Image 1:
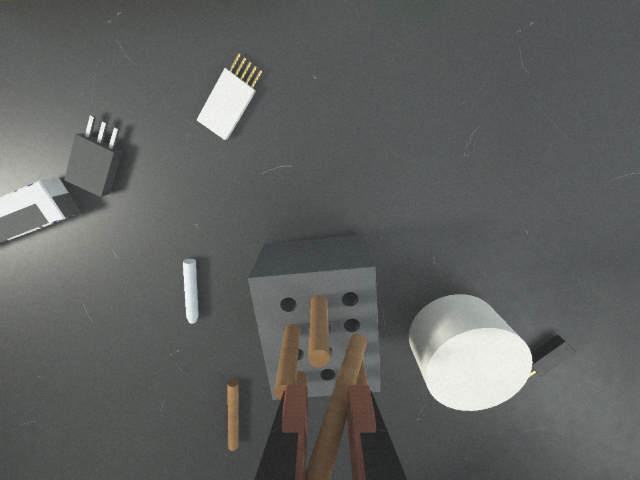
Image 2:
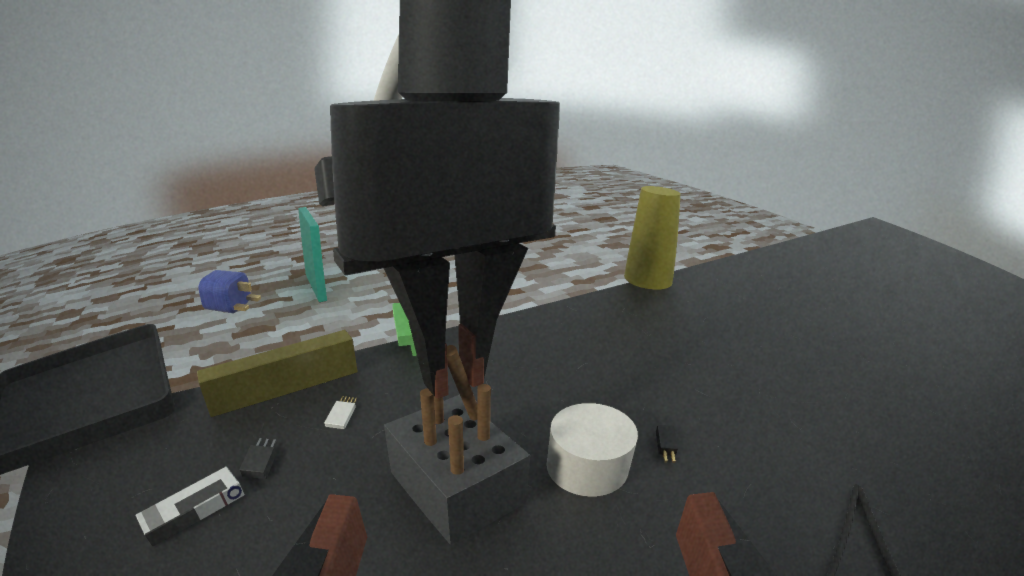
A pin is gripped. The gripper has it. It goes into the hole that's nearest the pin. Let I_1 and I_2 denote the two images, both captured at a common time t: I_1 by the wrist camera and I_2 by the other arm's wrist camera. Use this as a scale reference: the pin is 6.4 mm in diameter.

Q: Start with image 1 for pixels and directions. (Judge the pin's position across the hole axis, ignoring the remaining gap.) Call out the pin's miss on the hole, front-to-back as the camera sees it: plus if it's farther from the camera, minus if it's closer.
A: +2 mm

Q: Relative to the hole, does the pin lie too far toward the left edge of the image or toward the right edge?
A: It lies too far toward the right edge.

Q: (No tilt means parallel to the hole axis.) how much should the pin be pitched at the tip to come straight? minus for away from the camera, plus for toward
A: -5.5°

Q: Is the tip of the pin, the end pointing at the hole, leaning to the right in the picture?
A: Yes
